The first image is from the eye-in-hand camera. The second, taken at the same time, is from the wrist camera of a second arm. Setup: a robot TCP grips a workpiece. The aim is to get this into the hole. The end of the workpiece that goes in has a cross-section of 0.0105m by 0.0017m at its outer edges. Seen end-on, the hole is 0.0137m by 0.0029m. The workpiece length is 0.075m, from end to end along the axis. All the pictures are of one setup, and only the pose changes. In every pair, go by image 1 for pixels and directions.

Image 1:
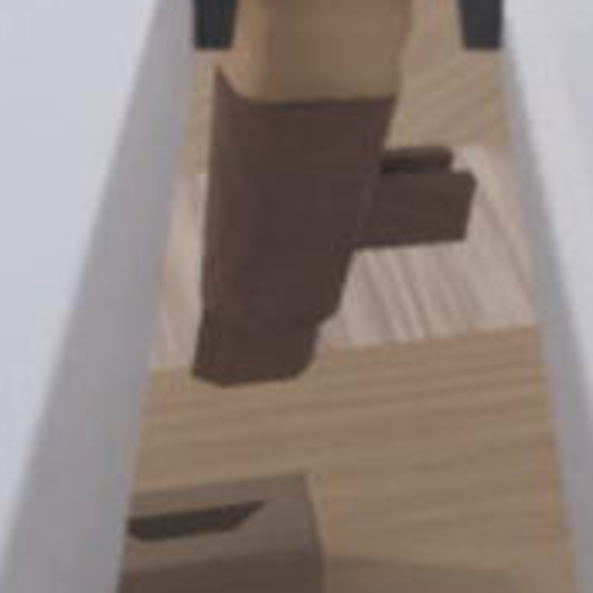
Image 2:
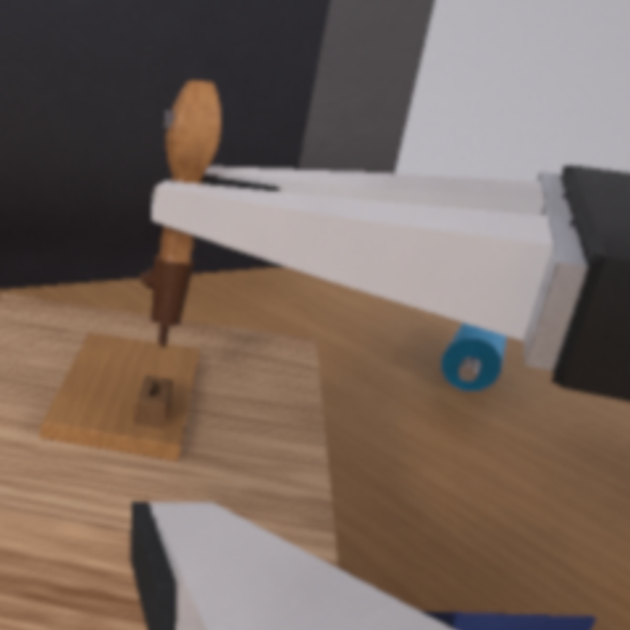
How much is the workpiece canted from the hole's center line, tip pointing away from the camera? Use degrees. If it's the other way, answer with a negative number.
-1
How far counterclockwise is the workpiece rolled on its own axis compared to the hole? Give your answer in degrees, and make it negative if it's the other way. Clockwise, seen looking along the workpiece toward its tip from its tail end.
13
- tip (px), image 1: [256, 377]

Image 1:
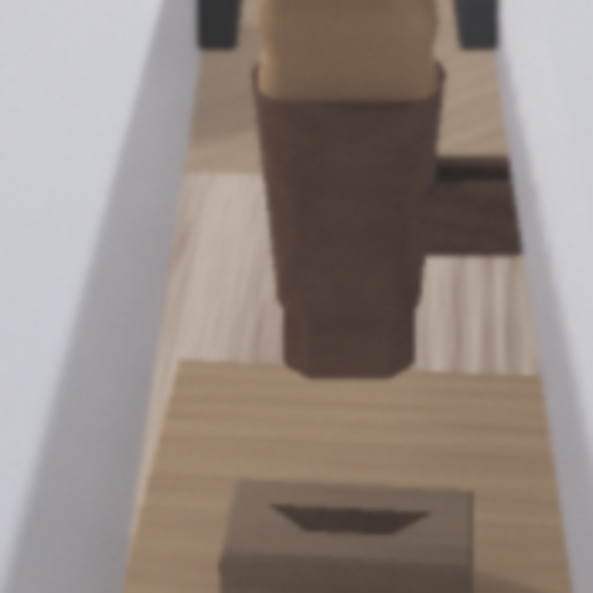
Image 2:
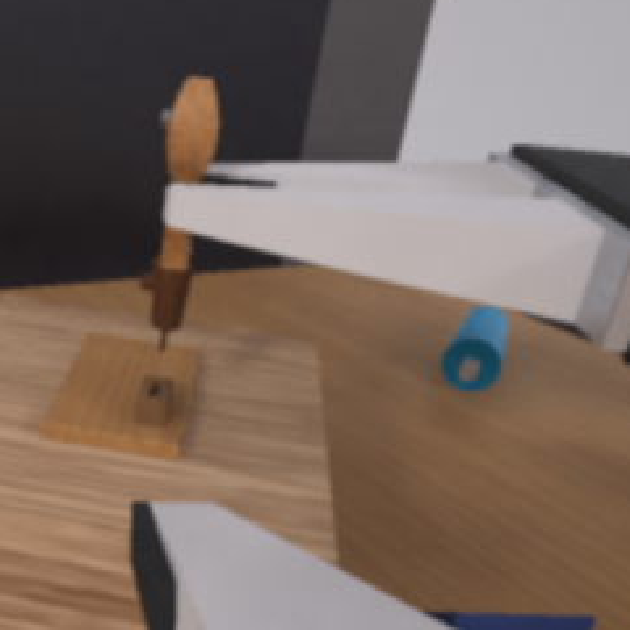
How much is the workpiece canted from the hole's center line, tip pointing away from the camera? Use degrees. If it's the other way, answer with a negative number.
0
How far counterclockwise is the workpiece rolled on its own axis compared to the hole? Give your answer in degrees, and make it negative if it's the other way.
4
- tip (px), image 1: [349, 373]

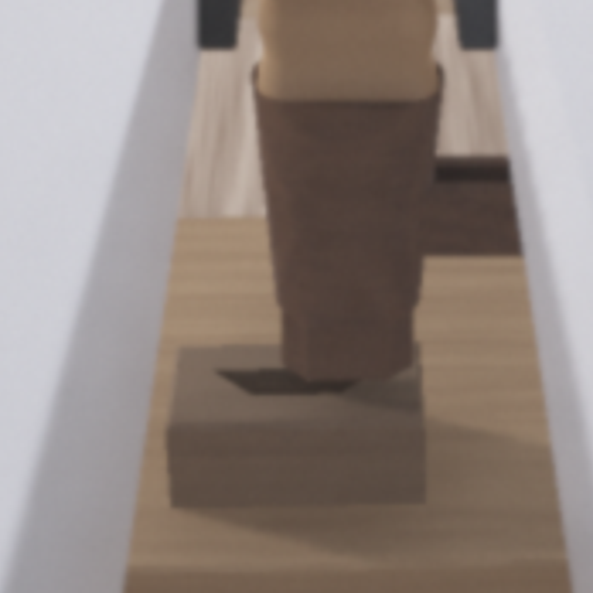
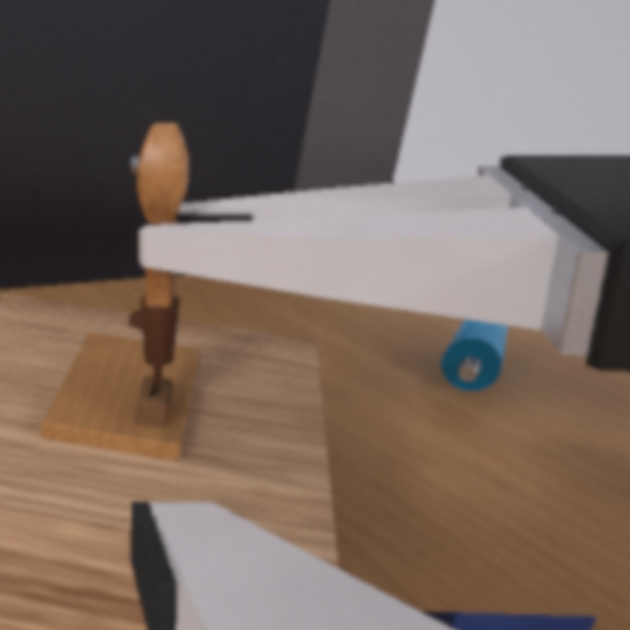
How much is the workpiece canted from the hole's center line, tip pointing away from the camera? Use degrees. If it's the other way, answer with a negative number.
-6
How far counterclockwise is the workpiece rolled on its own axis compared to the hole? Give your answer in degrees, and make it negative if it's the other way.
0
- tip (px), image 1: [347, 373]

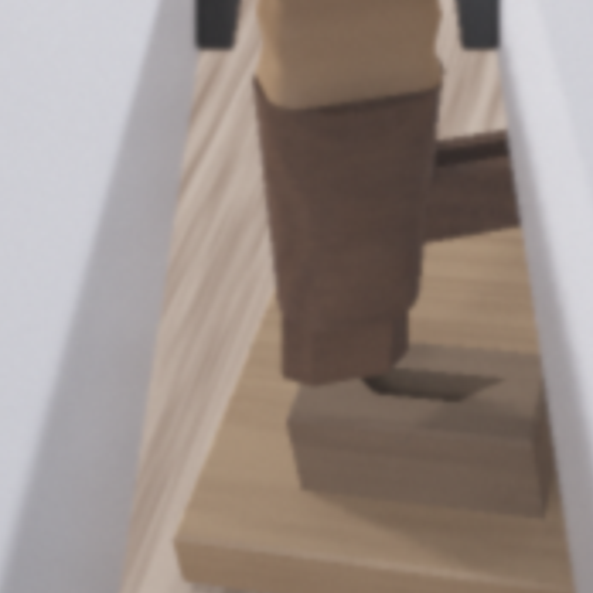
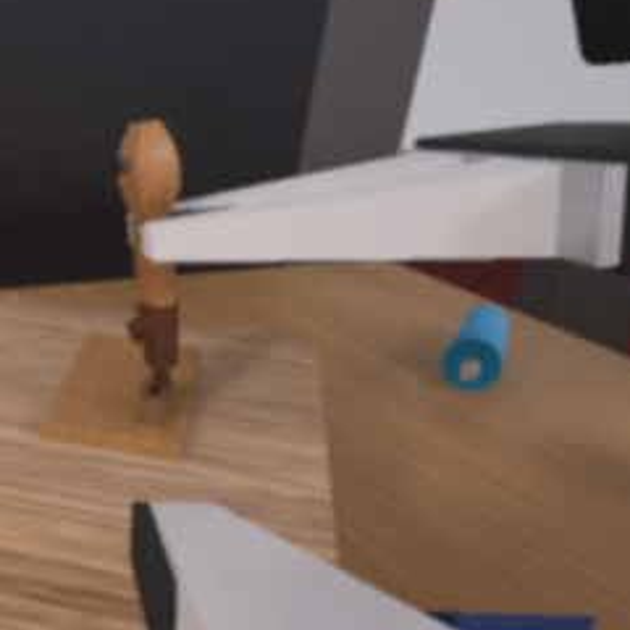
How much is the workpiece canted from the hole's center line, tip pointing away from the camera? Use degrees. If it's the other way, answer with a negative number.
-9
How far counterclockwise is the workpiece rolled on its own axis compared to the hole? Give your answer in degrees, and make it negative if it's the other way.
33
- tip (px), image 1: [348, 373]
